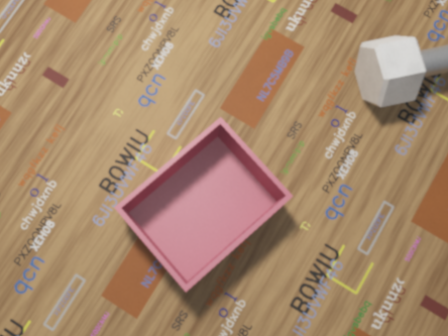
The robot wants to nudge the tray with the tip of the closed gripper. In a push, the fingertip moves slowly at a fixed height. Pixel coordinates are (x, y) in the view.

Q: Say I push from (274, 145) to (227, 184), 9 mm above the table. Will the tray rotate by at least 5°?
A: No
